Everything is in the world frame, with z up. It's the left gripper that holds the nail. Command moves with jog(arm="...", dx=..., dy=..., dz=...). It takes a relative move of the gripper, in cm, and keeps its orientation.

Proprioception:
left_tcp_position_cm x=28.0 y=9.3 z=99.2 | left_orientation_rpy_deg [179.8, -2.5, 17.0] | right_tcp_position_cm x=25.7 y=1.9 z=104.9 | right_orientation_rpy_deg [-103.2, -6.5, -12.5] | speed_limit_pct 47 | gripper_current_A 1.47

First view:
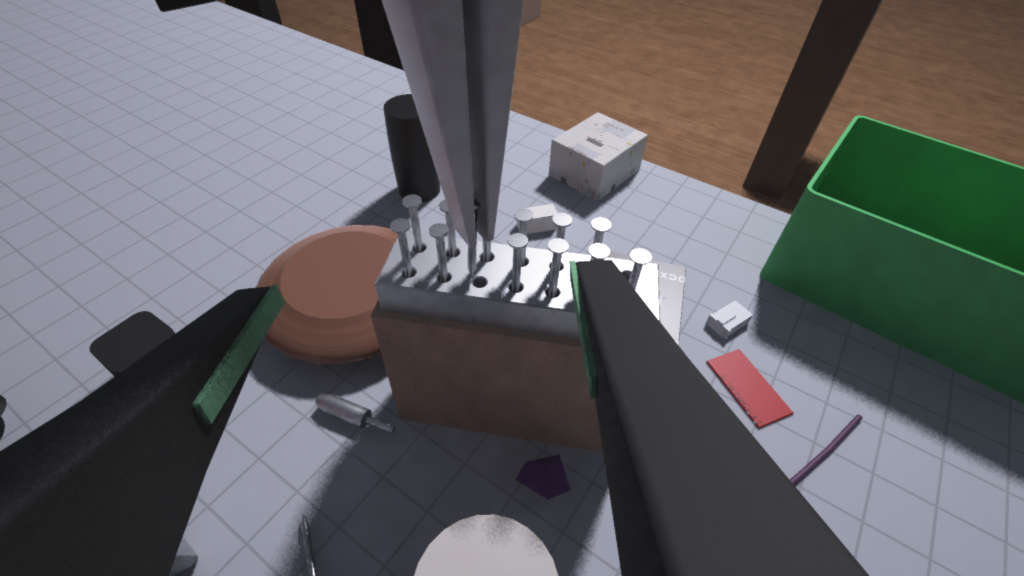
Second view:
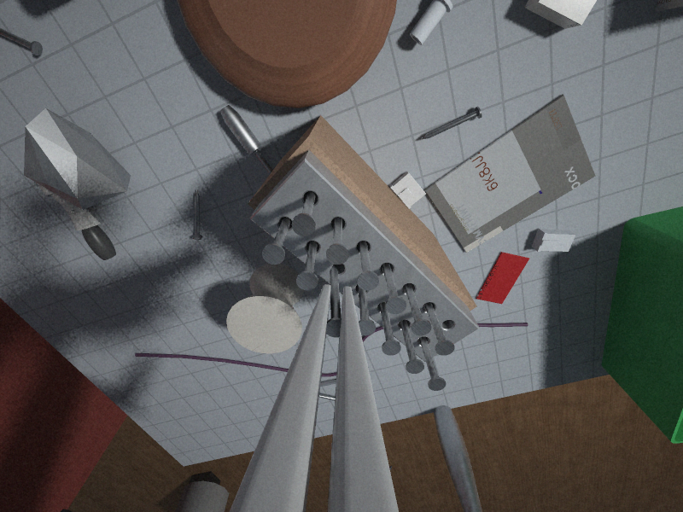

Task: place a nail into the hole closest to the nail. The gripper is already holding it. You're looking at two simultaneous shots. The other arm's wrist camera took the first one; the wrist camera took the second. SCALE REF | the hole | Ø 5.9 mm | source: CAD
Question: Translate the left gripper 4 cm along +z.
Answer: jog(arm="left", dx=0.0, dy=0.0, dz=4.0)
